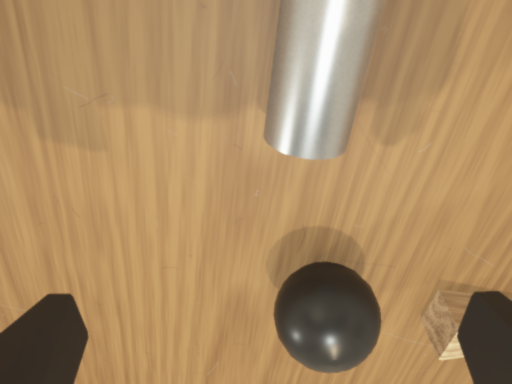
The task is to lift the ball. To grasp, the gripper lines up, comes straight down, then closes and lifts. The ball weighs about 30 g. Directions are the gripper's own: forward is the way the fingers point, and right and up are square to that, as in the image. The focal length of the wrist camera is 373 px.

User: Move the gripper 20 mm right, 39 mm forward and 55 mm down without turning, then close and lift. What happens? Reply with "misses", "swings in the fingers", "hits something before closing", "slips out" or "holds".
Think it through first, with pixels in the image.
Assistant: Open fingertips: [200, 326] and [437, 325]
Their height above the table: 28 mm
Way in: clear.
The fingers overlap it by 18 mm from their tips.
Width at the pads: 43 mm
Once gripped, the pads press on it about 10° from head-on.
Weight: about 30 g
Center of mass: [326, 315], 0 mm horizontally from the middle of where it's gripped
The pads can hold that.
Answer: holds

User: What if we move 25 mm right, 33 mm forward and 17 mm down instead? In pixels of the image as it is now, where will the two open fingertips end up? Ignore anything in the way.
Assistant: [199, 272] and [481, 269]
